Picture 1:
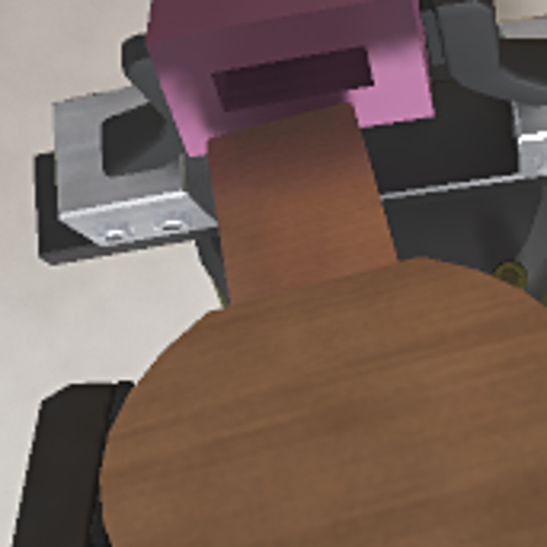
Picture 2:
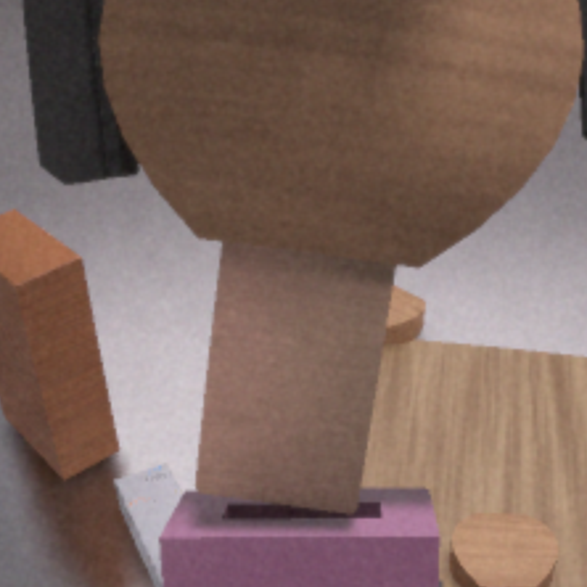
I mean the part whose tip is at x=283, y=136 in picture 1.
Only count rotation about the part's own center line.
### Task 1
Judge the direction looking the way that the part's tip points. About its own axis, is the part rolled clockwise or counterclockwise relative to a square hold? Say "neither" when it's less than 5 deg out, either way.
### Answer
Counterclockwise
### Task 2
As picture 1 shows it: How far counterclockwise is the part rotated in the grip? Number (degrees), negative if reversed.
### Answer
7
